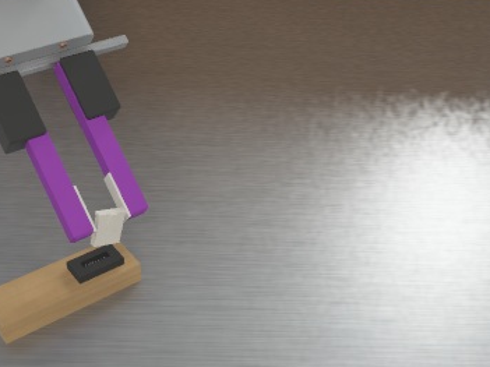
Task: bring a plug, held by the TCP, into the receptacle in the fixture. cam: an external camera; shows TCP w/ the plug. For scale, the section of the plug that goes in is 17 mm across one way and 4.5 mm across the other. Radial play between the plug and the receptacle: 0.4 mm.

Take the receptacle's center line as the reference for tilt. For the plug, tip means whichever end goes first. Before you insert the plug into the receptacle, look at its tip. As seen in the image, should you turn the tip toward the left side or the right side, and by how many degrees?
The right side, 15 degrees

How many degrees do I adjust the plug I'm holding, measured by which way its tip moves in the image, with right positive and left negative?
15°

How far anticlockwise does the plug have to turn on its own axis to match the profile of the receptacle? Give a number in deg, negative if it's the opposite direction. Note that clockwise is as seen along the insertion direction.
0

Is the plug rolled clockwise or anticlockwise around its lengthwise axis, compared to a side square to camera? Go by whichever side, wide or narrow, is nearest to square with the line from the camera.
anticlockwise

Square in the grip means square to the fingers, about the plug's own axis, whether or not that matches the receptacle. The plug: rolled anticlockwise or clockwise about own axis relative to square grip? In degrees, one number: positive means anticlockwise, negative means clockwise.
0

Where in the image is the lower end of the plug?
(104, 243)

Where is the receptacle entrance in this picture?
(95, 259)

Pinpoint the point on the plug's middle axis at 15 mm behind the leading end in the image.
(109, 222)

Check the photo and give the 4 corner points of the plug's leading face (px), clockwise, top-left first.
(90, 243), (115, 239), (119, 242), (93, 247)

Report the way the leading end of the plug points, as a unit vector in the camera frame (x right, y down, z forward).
[-0.28, 0.88, 0.38]

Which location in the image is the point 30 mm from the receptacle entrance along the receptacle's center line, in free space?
(89, 221)

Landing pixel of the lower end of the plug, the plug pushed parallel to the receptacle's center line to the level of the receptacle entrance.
(106, 258)
